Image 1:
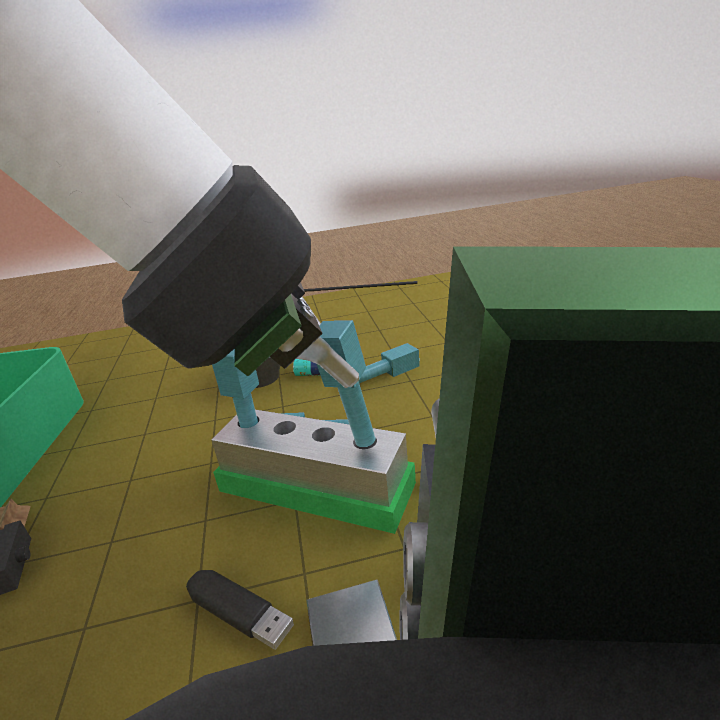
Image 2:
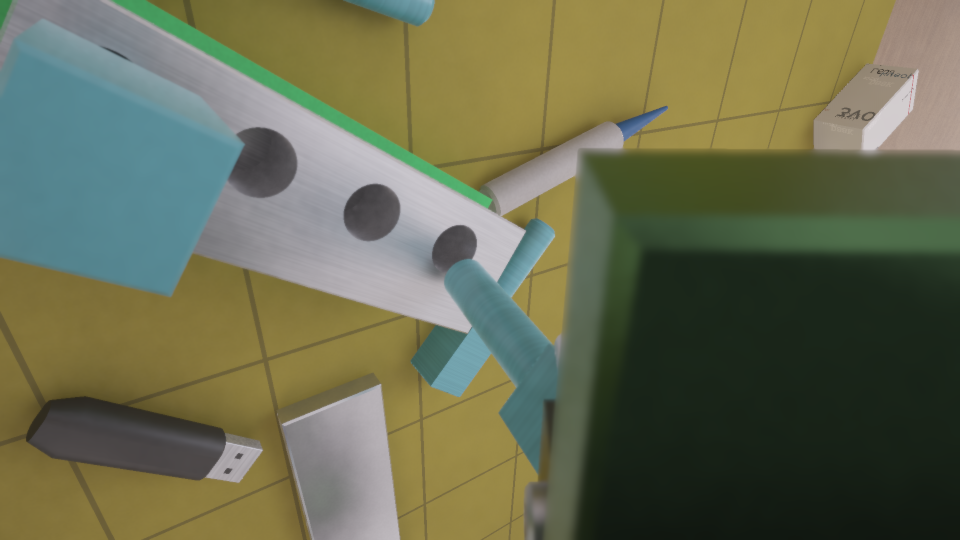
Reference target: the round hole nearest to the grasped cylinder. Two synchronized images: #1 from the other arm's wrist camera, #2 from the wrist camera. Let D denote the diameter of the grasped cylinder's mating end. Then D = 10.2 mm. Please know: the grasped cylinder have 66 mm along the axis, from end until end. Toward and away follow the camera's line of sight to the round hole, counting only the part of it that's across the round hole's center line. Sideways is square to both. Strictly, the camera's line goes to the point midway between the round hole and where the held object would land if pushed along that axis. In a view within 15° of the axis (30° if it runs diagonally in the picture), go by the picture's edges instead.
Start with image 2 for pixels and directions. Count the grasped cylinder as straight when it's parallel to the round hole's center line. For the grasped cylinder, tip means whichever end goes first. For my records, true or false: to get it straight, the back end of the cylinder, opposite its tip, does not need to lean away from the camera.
False
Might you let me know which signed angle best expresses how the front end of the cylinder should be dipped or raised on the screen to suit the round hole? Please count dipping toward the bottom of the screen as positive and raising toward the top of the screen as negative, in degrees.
+7.7°
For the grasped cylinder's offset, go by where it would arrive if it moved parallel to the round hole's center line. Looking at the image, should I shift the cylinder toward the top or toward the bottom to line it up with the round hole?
Shift it toward the top of the image.
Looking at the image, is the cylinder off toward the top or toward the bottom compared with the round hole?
It's off toward the bottom of the image.
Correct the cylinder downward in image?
No
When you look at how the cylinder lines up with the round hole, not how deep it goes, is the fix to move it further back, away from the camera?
No
